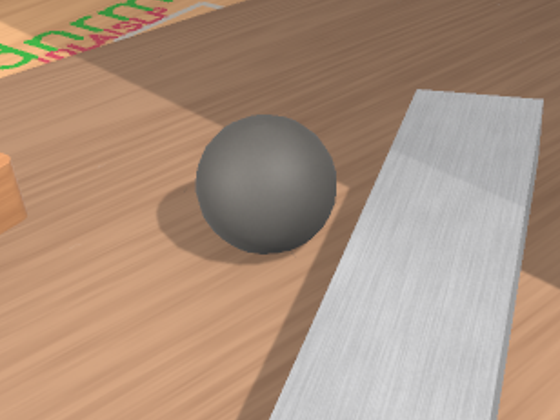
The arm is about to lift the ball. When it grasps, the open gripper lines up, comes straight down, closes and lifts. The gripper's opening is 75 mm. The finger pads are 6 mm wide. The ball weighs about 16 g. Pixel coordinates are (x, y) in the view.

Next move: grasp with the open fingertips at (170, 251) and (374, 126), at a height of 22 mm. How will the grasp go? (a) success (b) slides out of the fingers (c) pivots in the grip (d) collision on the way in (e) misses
a
